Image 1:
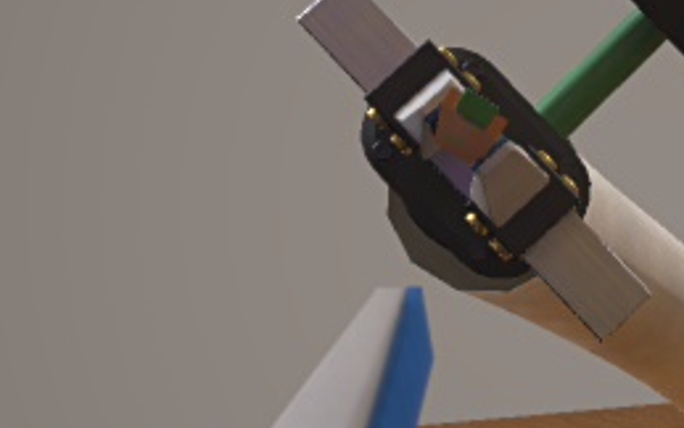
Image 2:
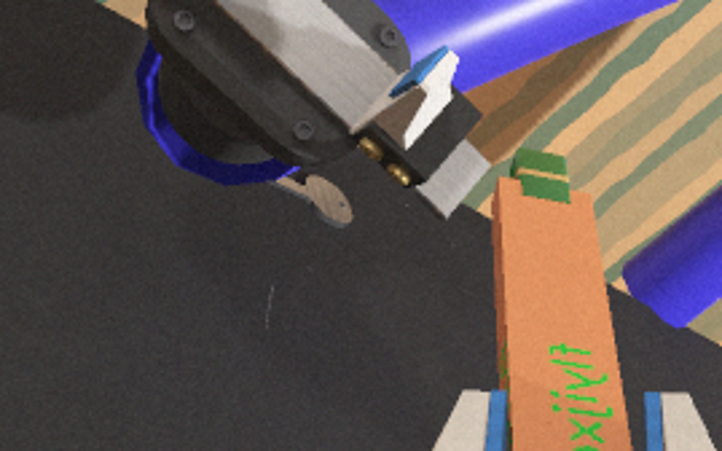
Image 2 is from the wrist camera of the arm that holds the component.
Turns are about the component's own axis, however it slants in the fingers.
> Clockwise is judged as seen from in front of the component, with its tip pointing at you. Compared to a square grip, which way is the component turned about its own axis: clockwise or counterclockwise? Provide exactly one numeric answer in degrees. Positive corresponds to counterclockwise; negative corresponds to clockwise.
16

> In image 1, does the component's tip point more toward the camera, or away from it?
toward

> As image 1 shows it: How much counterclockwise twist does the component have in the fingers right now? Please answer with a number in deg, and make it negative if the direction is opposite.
16

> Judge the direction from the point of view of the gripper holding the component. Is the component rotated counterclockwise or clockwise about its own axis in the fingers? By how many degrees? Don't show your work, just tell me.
16° clockwise

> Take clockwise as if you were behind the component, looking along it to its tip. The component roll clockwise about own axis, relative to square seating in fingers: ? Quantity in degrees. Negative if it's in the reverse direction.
16
